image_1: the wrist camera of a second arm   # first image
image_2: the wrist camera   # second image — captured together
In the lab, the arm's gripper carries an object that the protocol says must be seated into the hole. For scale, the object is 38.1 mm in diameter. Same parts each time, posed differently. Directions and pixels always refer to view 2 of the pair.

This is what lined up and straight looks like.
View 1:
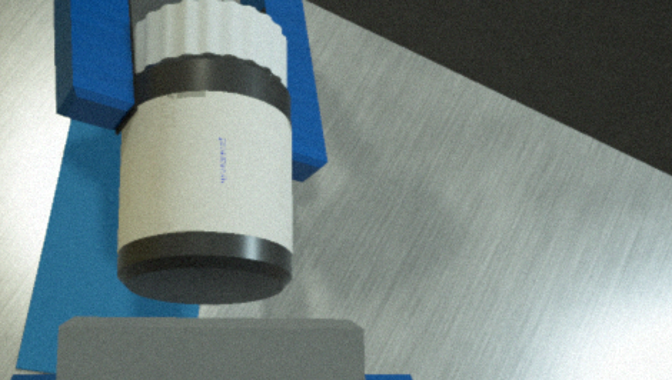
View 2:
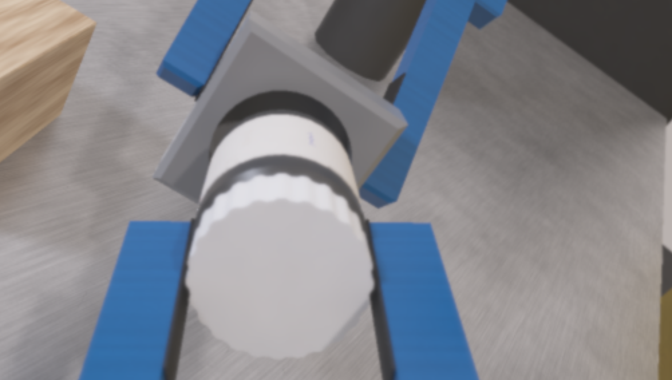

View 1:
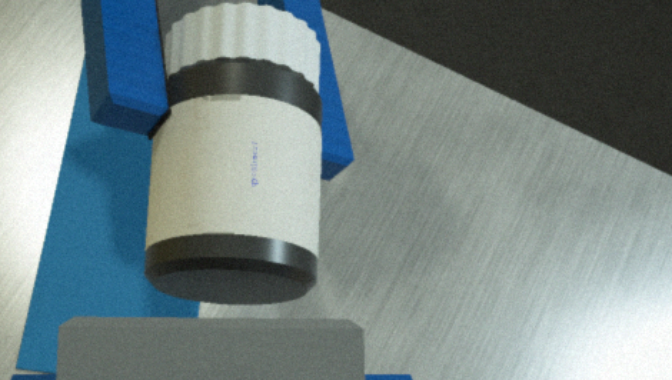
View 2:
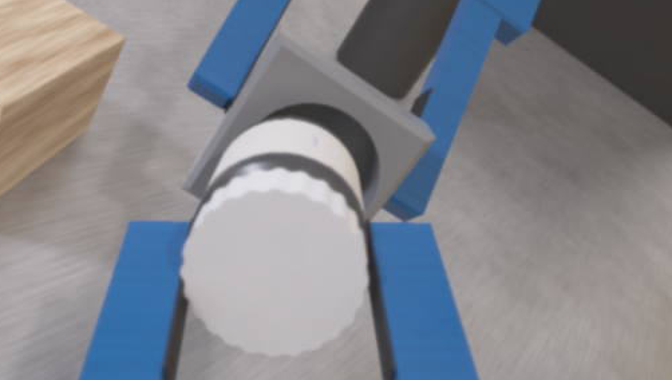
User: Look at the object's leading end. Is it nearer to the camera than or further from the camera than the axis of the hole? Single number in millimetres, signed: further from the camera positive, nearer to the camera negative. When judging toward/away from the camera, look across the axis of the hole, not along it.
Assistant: -1
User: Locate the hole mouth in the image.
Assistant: [308, 173]
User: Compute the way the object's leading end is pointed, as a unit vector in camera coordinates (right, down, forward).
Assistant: [0.06, -0.37, 0.93]

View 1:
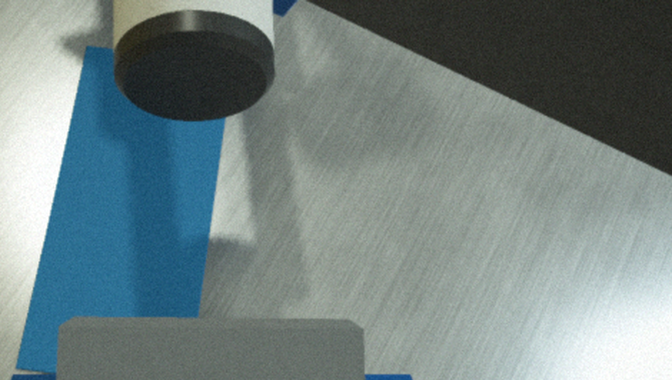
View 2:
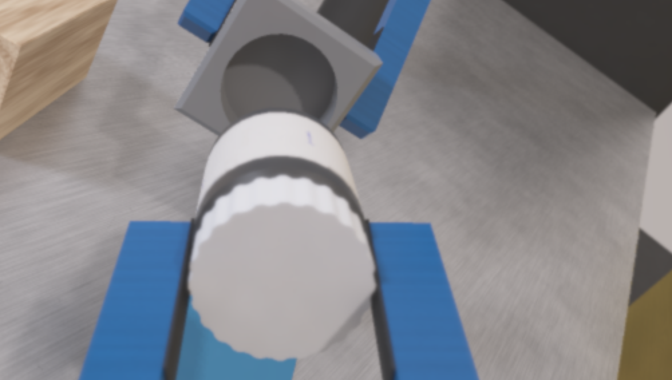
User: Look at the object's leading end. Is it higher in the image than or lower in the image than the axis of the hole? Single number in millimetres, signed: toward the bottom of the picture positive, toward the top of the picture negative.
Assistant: 6
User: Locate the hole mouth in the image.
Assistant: [279, 93]
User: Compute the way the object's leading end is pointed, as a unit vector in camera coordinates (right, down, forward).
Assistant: [-0.02, -0.45, 0.89]

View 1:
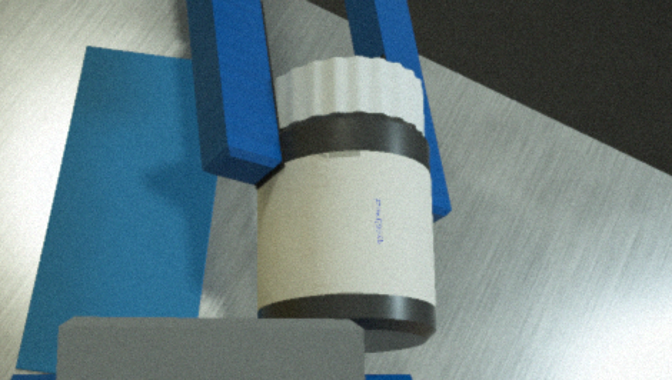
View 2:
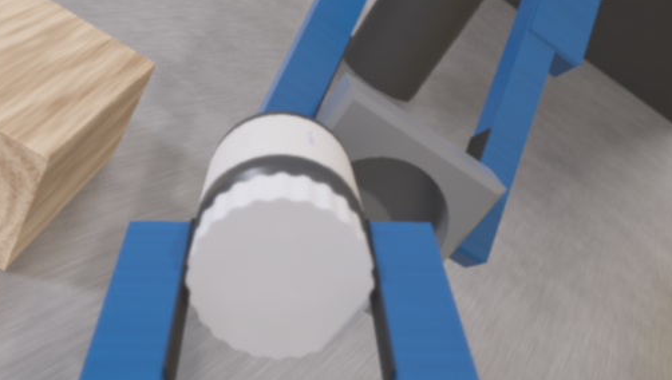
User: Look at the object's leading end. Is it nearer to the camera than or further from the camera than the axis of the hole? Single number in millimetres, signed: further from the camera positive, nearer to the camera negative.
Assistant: -20
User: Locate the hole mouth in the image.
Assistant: [375, 226]
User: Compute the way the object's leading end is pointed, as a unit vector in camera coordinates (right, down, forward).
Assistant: [0.00, -0.43, 0.90]

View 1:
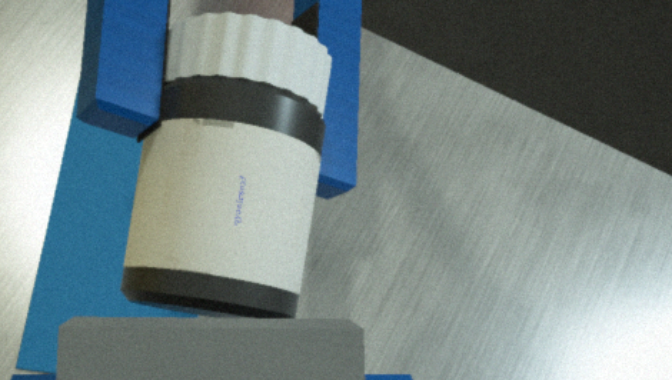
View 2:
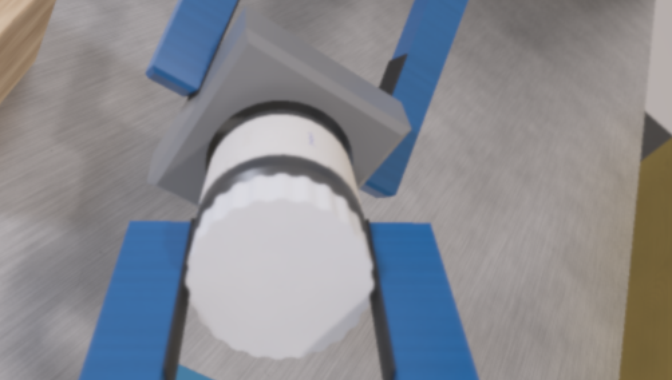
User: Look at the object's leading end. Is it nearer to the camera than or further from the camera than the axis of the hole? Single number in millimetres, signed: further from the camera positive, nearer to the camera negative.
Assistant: -1
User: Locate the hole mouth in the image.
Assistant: [279, 167]
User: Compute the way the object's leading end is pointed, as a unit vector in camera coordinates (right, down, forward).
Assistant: [0.00, -0.43, 0.90]
